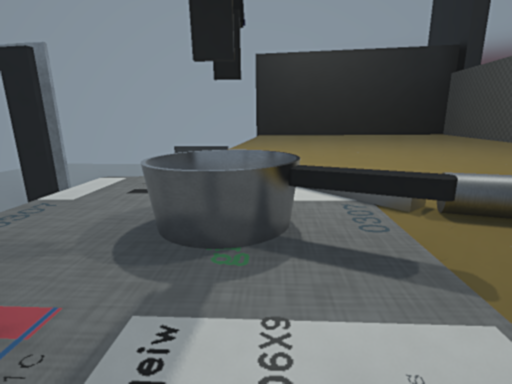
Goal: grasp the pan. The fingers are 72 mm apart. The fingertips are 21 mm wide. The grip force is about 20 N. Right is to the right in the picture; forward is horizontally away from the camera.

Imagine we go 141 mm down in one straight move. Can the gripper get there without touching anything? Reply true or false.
false
